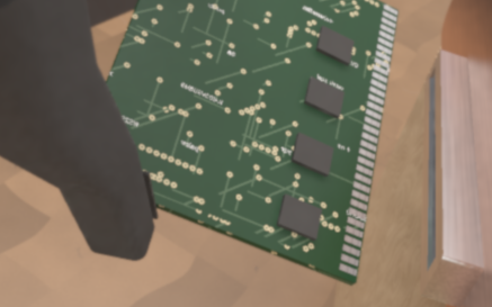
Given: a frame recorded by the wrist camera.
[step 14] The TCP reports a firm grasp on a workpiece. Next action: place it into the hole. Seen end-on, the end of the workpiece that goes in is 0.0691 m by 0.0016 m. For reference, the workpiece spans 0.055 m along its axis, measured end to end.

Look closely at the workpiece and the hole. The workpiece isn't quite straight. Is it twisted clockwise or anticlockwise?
clockwise
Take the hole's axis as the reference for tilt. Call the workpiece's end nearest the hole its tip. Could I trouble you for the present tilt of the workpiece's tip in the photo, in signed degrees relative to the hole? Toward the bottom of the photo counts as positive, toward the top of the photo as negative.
+6°
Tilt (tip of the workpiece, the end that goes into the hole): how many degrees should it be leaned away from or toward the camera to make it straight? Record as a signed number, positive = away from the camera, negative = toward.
-15°
